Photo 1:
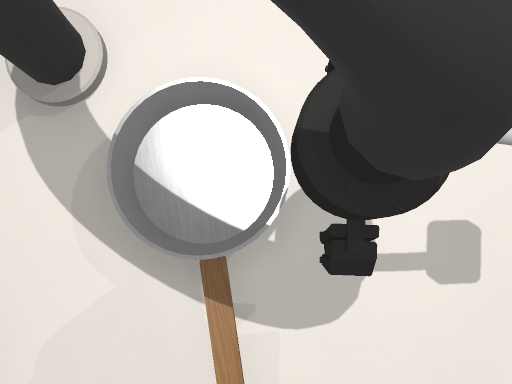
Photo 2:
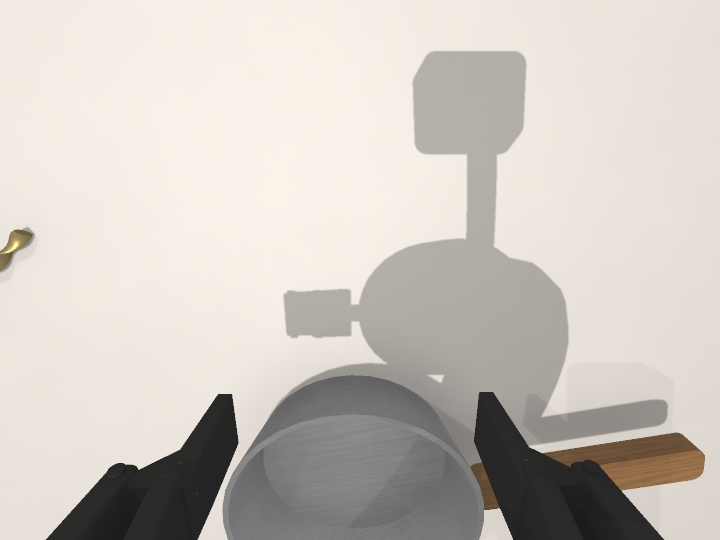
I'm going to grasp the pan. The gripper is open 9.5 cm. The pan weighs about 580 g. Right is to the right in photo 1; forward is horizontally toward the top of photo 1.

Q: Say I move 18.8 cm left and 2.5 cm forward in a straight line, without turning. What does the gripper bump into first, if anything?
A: Nothing
